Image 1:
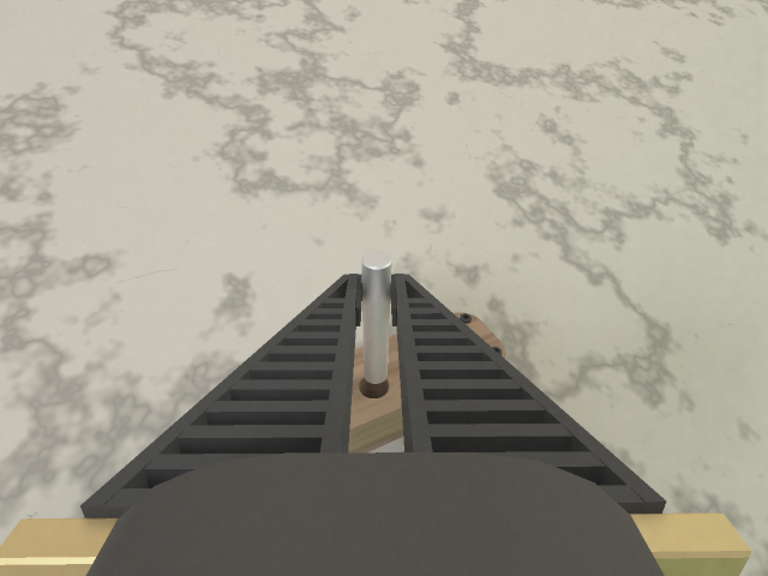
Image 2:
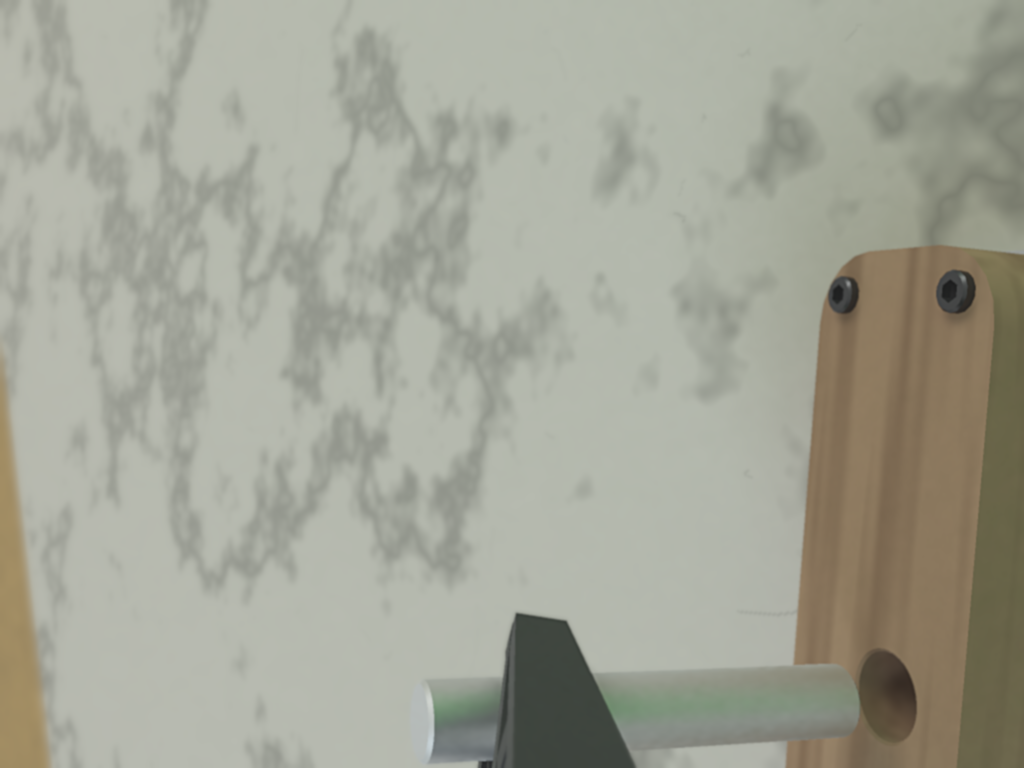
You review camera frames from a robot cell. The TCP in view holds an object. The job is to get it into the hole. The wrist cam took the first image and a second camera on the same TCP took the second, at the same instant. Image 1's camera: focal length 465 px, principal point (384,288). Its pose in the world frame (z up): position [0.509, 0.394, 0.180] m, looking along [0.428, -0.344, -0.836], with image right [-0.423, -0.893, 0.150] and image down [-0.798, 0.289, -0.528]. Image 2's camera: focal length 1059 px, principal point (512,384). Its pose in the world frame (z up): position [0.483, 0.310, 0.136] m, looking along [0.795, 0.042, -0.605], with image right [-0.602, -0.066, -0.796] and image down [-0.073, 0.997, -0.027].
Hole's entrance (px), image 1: (373,385)
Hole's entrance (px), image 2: (884,696)
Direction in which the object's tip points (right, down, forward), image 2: [0.94, 0.06, 0.33]
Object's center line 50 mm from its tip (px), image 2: (425,721)
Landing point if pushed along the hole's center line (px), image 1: (375,387)
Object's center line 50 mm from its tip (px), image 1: (376,260)
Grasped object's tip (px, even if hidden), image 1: (375,374)
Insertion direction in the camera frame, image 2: [0.94, 0.05, 0.33]

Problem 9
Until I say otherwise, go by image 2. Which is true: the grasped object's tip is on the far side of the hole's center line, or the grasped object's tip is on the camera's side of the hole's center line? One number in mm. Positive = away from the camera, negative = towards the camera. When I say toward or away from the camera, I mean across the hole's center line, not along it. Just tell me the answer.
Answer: -0.9

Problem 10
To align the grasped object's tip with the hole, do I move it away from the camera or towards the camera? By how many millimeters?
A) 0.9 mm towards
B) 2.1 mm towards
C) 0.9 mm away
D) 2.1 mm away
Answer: C
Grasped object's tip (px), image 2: (839,700)
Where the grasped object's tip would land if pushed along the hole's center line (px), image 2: (889,697)
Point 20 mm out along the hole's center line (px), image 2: (738,704)

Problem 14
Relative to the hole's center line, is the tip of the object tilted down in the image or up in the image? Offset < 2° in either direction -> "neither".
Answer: neither

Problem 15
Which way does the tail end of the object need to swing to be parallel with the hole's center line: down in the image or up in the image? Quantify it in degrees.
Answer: 0°
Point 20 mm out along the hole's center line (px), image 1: (373,348)
